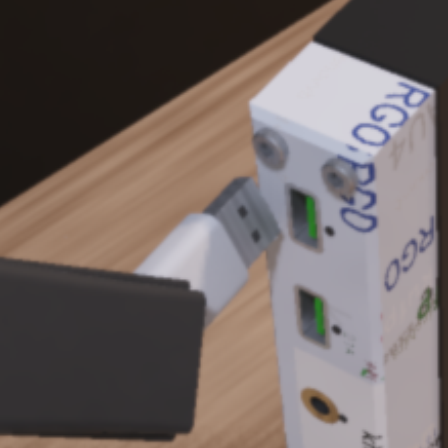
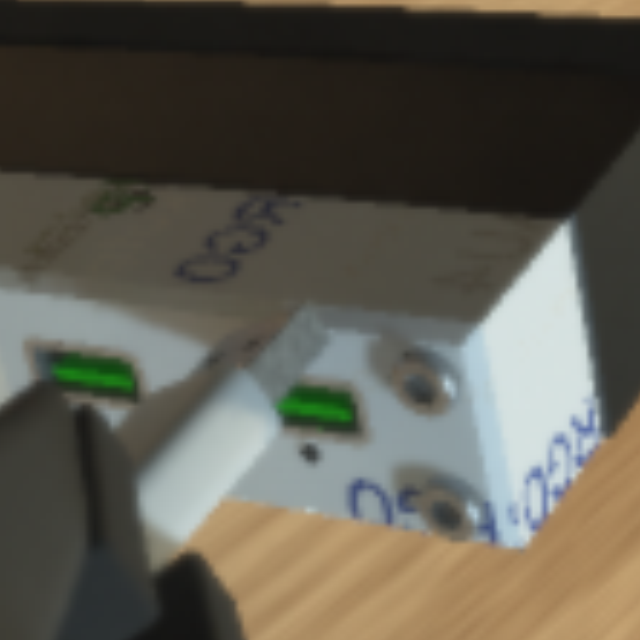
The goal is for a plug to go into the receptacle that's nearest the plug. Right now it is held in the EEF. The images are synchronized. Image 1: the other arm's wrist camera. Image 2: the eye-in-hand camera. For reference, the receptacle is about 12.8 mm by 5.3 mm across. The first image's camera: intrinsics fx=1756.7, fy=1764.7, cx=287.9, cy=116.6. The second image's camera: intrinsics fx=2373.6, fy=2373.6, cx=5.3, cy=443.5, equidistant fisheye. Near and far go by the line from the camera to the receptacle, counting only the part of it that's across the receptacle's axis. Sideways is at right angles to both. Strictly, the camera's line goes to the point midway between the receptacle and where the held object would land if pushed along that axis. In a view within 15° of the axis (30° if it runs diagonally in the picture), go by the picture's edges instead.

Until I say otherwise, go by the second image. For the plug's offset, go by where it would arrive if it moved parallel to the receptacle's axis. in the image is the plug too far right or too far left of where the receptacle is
too far left
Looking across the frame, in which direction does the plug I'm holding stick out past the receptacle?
To the left.
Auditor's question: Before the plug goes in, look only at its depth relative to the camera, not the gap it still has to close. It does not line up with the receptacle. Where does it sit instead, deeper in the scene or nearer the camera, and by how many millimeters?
Nearer the camera, 6.3 mm
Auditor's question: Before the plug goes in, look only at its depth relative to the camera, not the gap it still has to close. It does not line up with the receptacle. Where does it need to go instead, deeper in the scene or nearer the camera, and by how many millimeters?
Deeper in the scene, 6.3 mm
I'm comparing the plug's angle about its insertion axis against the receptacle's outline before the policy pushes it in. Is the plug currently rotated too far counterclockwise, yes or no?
Yes.
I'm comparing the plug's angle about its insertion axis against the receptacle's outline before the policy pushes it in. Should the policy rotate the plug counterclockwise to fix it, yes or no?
No.
